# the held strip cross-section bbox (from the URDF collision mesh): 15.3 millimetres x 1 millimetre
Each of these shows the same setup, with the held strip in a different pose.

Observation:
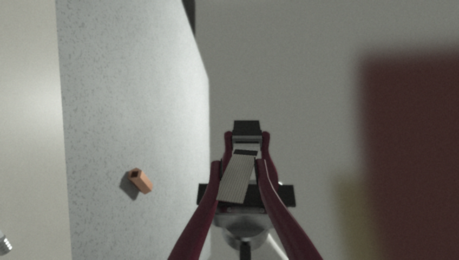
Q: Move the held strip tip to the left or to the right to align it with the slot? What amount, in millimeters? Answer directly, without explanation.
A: 0 mm
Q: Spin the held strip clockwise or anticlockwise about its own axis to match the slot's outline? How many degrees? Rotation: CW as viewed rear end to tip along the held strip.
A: clockwise, 2°
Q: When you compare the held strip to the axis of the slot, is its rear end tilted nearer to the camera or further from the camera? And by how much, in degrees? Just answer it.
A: further, 3°
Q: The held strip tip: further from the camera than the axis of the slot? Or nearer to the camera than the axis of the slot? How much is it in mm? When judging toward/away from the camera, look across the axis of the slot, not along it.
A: nearer, 2 mm
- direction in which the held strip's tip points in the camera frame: [0.25, -0.43, 0.87]

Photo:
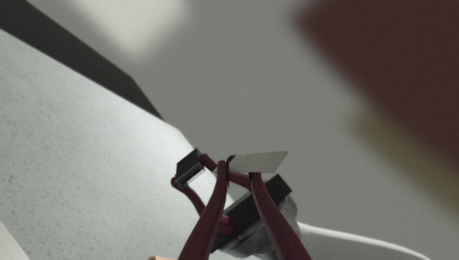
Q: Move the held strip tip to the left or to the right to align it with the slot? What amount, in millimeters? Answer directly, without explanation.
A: left, 22 mm
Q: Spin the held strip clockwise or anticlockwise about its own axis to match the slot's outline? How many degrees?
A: anticlockwise, 3°
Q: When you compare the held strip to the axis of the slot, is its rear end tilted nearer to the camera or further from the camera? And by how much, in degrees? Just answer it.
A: nearer, 17°
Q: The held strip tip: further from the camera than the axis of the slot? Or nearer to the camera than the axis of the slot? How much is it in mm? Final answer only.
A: nearer, 9 mm
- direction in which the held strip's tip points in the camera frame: [-0.60, 0.13, 0.79]

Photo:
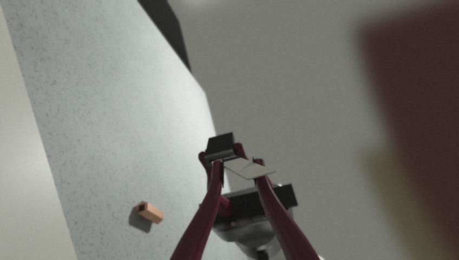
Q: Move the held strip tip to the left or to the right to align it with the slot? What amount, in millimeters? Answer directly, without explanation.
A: left, 4 mm
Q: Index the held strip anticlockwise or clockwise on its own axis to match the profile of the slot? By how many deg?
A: anticlockwise, 9°
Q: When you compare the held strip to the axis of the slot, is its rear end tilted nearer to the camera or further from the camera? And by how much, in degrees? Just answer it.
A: nearer, 21°
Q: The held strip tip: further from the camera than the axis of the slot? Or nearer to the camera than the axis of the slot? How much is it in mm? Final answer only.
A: nearer, 5 mm
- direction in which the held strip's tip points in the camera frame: [-0.35, -0.05, 0.94]

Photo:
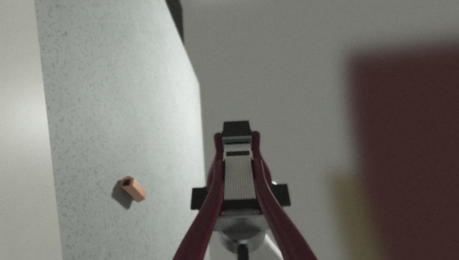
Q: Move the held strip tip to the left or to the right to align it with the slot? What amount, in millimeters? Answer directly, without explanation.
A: 0 mm
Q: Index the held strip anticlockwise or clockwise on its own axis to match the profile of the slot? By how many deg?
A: 0°
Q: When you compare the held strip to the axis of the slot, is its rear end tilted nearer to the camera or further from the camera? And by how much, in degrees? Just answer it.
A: 0°
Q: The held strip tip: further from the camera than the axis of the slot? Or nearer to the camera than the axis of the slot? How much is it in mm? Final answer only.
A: 0 mm
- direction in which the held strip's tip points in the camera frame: [0.01, -0.38, 0.93]

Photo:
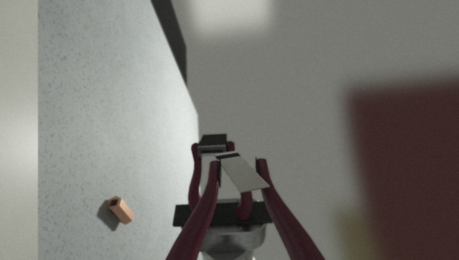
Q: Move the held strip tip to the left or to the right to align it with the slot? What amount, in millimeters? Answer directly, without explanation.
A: left, 10 mm
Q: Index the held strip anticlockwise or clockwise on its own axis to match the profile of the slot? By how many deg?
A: 0°
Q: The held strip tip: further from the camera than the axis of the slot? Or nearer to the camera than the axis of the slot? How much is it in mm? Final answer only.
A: nearer, 7 mm
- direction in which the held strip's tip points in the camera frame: [-0.29, -0.25, 0.93]

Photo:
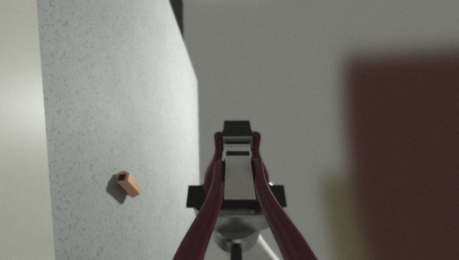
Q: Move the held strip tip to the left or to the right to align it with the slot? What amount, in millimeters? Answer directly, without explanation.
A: 0 mm
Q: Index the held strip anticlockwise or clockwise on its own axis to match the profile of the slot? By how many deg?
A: 0°
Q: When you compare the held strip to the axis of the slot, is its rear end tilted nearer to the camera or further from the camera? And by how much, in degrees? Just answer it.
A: 0°
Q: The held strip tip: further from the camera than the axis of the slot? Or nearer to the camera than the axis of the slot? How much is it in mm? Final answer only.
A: 0 mm
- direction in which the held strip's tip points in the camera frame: [0.01, -0.39, 0.92]

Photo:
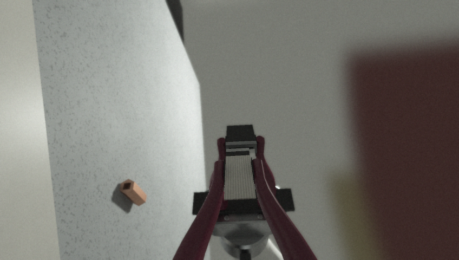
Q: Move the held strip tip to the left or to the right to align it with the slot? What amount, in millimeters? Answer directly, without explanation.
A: right, 3 mm
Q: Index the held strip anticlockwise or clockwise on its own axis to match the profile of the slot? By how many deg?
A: clockwise, 1°
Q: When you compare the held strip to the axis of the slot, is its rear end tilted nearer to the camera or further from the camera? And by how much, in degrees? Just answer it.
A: 0°
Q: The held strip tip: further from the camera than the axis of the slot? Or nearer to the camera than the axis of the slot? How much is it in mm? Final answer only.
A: nearer, 1 mm
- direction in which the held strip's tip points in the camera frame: [0.01, -0.38, 0.93]

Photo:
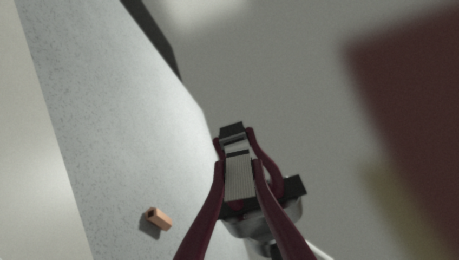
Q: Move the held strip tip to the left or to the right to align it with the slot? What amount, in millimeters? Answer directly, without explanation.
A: left, 2 mm
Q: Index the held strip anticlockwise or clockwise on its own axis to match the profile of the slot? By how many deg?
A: anticlockwise, 5°
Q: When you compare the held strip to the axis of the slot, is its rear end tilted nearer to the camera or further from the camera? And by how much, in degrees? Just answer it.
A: further, 5°
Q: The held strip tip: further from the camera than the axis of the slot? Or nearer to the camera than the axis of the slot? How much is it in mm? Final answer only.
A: nearer, 2 mm
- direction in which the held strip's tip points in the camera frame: [0.01, -0.38, 0.93]
